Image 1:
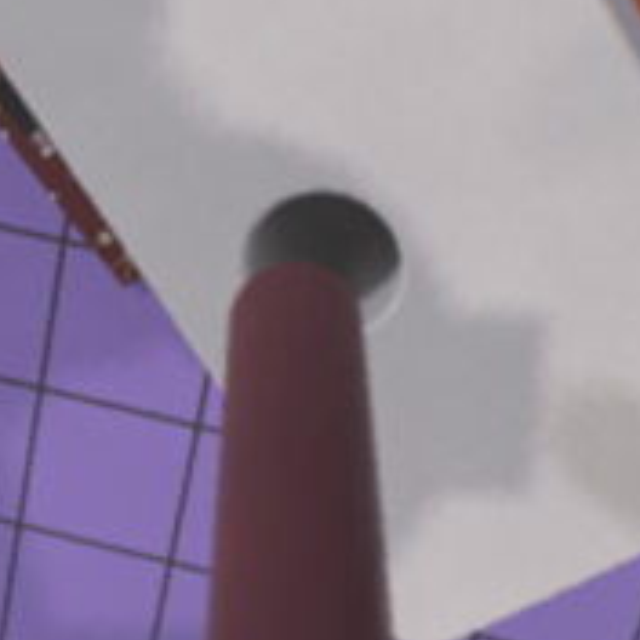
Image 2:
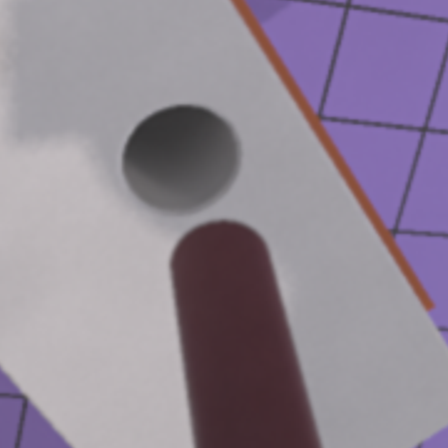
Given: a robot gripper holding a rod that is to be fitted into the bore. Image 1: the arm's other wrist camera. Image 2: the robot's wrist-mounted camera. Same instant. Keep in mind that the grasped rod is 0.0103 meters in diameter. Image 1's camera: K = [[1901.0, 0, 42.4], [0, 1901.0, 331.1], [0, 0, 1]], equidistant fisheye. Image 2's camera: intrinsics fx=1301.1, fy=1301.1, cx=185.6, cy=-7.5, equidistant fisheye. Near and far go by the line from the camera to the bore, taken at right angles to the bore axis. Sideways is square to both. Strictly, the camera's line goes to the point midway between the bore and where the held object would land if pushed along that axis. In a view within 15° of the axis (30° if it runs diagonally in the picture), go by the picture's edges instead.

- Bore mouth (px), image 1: x=324, y=266
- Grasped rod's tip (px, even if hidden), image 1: x=295, y=317
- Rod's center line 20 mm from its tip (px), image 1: x=297, y=427
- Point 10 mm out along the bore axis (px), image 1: x=311, y=312
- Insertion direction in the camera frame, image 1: [0.24, -0.40, 0.89]
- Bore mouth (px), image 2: x=180, y=160
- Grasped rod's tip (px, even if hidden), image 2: x=218, y=255
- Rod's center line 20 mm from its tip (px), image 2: x=241, y=370
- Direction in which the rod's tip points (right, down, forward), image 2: [-0.08, -0.33, 0.94]
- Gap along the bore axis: 17.4 mm
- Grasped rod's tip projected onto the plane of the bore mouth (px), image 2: x=183, y=181
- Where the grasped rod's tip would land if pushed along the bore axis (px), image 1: x=319, y=237

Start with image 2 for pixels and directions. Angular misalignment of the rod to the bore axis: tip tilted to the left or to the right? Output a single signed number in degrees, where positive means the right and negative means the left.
7

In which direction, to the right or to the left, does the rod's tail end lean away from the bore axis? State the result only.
Left

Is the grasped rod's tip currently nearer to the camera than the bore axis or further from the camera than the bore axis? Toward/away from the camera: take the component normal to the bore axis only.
Further

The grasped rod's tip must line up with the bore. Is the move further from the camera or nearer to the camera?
Nearer

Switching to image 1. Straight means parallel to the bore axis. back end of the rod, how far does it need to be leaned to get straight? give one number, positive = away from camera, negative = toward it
+3°

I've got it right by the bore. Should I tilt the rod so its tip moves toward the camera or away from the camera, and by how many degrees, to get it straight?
Tip toward the camera, 3°

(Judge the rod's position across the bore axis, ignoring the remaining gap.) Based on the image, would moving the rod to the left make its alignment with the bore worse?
Yes

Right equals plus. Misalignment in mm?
-1.1 mm
